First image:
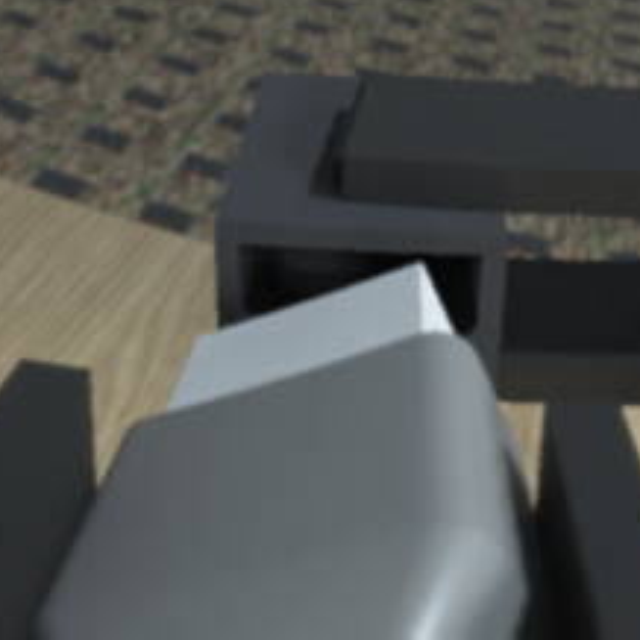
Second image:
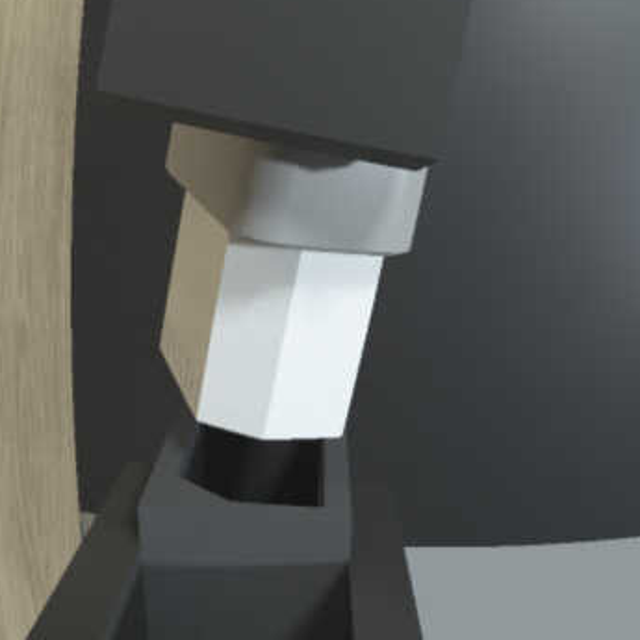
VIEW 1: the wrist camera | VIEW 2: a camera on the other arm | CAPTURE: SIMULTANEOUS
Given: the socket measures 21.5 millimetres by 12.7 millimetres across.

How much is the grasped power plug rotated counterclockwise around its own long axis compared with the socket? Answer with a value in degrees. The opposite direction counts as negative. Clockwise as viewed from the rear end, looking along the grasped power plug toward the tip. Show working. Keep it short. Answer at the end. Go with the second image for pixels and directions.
Across its tip, its midline runs from (175, 383) to (295, 385)
Matched to the socket, that would run from (175, 371) to (300, 397)
So it's rolled about 24° counterclockwise
So: 24
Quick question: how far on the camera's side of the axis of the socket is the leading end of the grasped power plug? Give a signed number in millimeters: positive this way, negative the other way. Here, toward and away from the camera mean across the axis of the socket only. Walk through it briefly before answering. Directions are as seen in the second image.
The second image: tip at (237, 385), socket at (257, 441)
The first image: tip at (335, 358), socket at (358, 309)
Let g be the gap along the axis, d the offset away from the second image's camera, and s the offset to the right in the second image
s ≈ -2.0 mm
In the second image it looks 5.4 mm out along the axis: 0.87 g + 0.49 d + 0.01 s = 5.4
In the first image it looks -1.7 mm across the axis (right is positive): -0.99 d - 0.12 s = -1.7
Solving: g = 5.1 mm, d = 2.0 mm
So: -2.0
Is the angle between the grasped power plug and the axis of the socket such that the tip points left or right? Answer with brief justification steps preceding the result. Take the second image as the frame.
Tip at (237, 385)
20 mm back along its center line: (276, 183)
If it were straight, that would be at (243, 179)
The difference has a component of 32.8 px right
At about 11.23 px/mm, that's 32.8 / 11.23 = 2.9 mm
Its rear end leans asin(2.9 / 20) = 8° that way, so its tip points left
So: left
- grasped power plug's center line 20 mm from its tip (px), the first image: (318, 475)
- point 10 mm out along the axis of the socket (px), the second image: (259, 346)
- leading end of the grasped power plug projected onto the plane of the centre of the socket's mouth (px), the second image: (236, 430)
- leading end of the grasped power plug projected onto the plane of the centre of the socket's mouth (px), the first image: (338, 327)
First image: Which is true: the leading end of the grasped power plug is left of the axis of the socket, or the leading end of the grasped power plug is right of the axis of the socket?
left
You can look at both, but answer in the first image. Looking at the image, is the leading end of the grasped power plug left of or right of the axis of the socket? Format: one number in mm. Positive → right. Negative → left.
-1.7
